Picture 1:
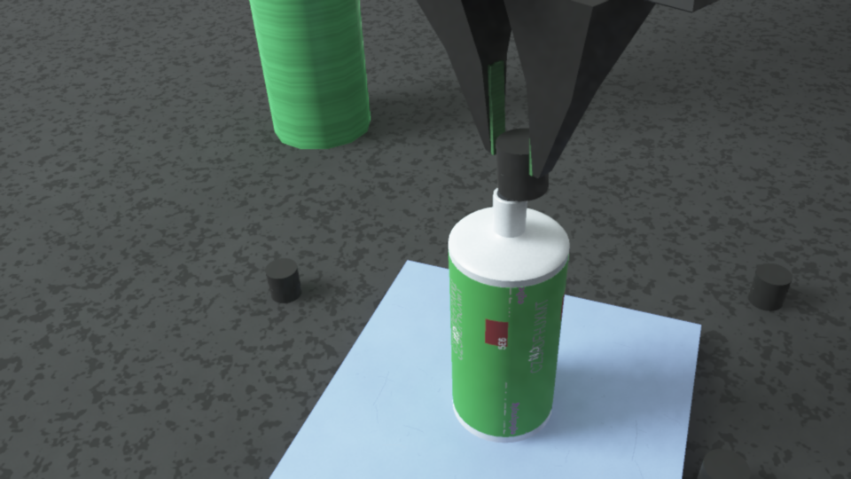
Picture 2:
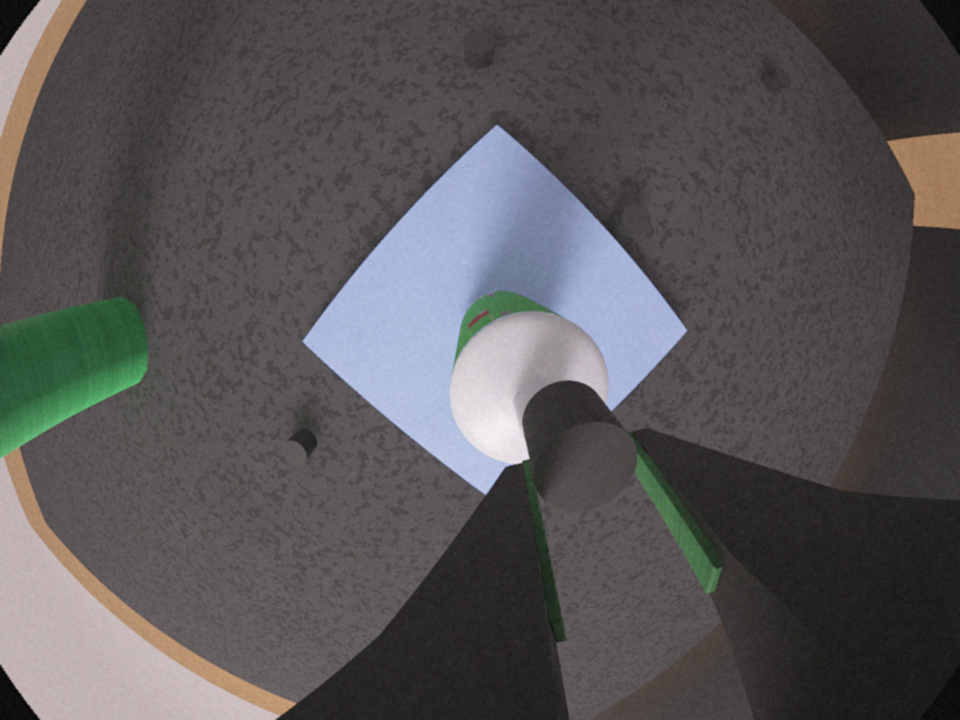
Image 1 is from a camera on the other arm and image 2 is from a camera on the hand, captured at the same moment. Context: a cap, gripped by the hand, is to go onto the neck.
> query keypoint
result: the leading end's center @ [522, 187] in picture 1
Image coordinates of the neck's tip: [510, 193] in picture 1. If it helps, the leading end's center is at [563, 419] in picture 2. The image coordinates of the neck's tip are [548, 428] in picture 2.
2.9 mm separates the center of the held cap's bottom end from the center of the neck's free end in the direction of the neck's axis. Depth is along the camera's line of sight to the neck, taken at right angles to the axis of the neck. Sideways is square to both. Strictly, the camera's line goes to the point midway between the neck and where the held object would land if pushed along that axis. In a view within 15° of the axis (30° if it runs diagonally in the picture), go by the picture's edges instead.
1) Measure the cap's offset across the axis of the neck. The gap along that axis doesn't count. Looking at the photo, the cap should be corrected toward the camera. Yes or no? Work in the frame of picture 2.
No
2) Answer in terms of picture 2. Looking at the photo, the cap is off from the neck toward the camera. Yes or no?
Yes
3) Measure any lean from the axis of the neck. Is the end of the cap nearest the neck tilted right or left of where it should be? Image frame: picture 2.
right
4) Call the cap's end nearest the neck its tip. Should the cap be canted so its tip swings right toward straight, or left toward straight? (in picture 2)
Left
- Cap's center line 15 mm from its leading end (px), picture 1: [522, 149]
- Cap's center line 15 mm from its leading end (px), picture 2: [582, 460]
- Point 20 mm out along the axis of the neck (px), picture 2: [572, 481]
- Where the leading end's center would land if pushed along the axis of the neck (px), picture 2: [560, 413]
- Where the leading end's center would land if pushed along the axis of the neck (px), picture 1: [522, 194]
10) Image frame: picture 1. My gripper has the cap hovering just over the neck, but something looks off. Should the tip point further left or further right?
Further left.
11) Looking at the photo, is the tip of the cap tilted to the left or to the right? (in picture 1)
To the right.
